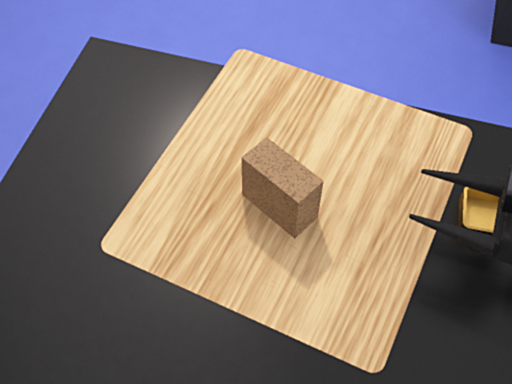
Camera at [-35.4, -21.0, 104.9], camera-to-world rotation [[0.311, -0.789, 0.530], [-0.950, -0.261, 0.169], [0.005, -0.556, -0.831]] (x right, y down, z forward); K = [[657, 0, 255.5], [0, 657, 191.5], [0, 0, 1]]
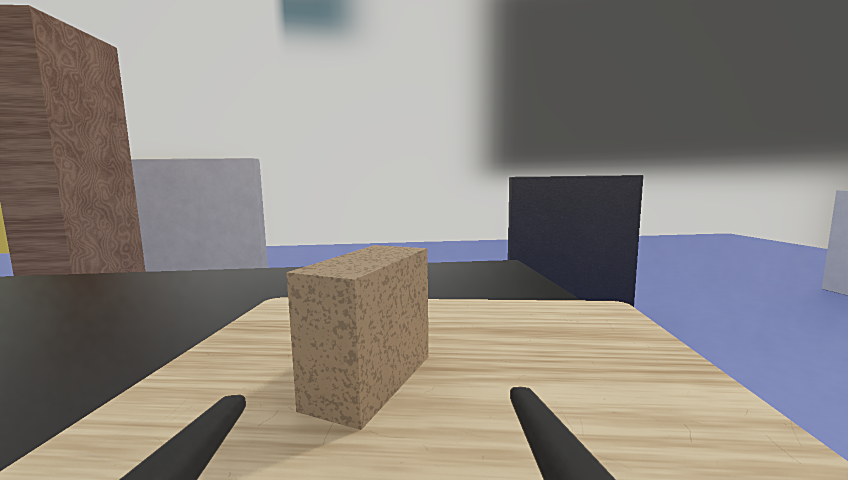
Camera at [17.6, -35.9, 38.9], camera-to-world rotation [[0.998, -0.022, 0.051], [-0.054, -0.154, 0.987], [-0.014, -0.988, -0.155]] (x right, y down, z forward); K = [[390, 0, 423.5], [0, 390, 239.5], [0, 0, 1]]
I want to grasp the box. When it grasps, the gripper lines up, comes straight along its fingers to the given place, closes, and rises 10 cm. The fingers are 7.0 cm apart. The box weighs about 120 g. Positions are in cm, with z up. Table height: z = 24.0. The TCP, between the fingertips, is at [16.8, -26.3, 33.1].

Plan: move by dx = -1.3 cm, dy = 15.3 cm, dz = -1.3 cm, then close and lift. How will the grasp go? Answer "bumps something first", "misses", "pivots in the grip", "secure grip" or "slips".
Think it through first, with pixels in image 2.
Open fingertips: [319, 289] and [426, 287]
Their height above the table: 7.8 cm
Way in: a finger hits the box at [311, 299].
Answer: bumps something first

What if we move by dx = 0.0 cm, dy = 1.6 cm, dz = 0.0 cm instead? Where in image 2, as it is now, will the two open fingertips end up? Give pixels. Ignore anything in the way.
[266, 372] and [496, 366]

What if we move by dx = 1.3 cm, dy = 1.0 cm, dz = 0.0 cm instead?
[303, 380] and [543, 374]
